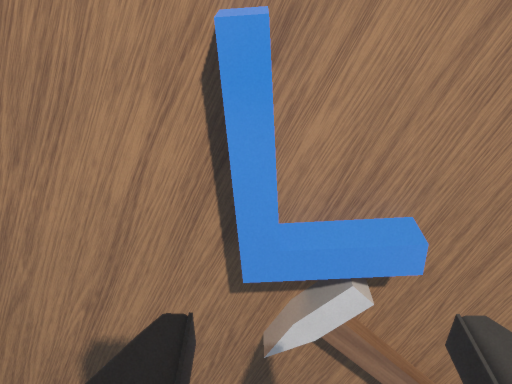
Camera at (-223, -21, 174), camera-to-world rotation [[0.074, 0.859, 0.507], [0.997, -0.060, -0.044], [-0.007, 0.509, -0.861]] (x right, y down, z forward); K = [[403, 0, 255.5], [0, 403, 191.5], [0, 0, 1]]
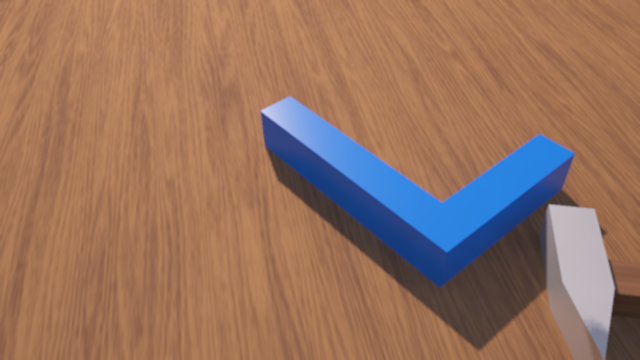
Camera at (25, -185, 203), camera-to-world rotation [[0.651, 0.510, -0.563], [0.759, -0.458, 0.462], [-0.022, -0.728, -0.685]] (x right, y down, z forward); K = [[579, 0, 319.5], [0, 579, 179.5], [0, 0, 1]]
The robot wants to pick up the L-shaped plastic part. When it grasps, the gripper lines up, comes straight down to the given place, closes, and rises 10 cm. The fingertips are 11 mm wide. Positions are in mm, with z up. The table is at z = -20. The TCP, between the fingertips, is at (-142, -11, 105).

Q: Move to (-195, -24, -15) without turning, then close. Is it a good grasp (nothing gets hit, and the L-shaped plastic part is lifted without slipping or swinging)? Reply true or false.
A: true

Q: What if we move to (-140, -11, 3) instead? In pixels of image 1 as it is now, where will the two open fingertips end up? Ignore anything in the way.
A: (224, 156) and (361, 157)

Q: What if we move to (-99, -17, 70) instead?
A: (208, 332) and (377, 333)
